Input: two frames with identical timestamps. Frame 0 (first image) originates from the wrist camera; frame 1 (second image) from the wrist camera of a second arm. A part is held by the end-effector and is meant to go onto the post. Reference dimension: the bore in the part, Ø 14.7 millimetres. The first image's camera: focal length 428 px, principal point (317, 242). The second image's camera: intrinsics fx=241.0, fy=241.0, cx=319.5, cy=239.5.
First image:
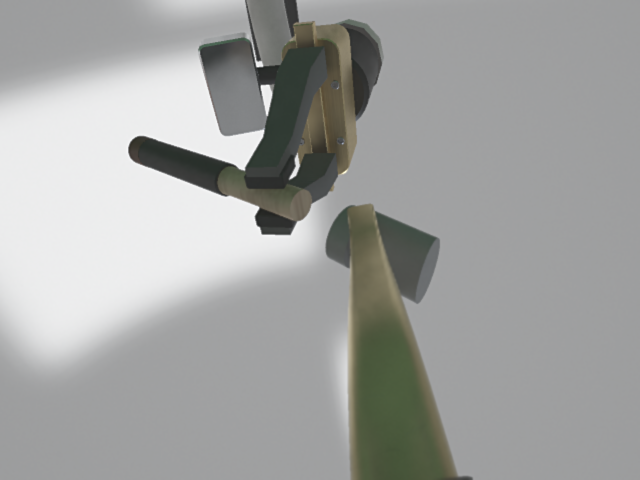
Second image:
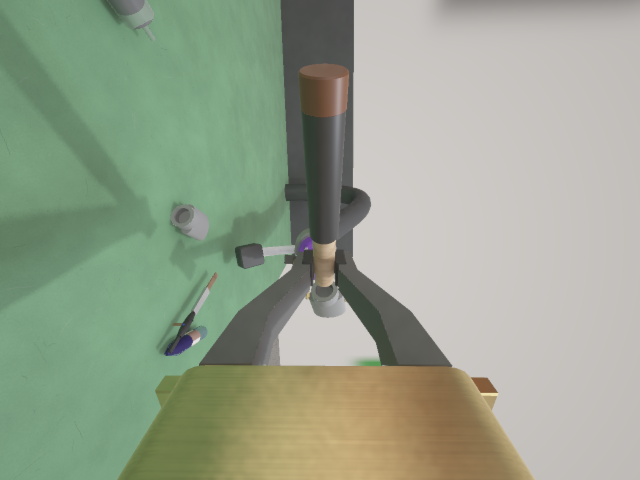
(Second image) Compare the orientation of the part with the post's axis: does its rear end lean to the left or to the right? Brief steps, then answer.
Leading end at (324, 289)
30 mm back along its center line: (329, 307)
If it were straight, that would be at (324, 306)
The difference has a component of 4.8 px to the right
At about 1.12 px/mm, that's 4.8 / 1.12 = 4.3 mm
Its rear end leans asin(4.3 / 30) = 8° that way, so its leading end points to the left
Answer: Right
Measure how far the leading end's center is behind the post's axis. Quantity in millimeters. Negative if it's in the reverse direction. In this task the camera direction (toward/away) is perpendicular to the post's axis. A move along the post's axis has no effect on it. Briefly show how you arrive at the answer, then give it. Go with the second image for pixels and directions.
The second image: leading end at (324, 289), post at (324, 278)
The first image: leading end at (342, 232), post at (301, 205)
Let g be the gap along the axis, d the offset away from the second image's camera, and s the offset to the right in the second image
s ≈ 0.0 mm
In the second image it looks 8.7 mm out along the axis: 0.54 g - 0.84 d = 8.7
In the first image it looks 17.6 mm out along the axis: 0.79 g - 0.46 d + 0.41 s = 17.6
Solving: g = 26.0 mm, d = 6.3 mm
Answer: +6.3
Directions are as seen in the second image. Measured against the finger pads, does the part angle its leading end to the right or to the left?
Left
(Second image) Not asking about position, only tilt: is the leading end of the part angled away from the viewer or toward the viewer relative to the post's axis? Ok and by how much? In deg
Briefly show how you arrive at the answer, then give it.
Leading end at (324, 289)
30 mm back along its center line: (329, 307)
If it were straight, that would be at (324, 306)
The difference has a component of 1.0 px toward the viewer
At about 1.04 px/mm, that's 1.0 / 1.04 = 1.0 mm
Its rear end leans asin(1.0 / 30) = 2° that way, so its leading end points away from the viewer
Answer: Away, 2 degrees
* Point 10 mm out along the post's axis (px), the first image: (319, 212)
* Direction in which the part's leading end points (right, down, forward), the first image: [-0.80, -0.40, 0.45]
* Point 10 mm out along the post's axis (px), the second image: (324, 285)
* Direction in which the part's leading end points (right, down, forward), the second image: [-0.16, -0.68, -0.72]
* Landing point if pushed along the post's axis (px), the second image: (324, 271)
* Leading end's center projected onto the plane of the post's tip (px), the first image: (291, 213)
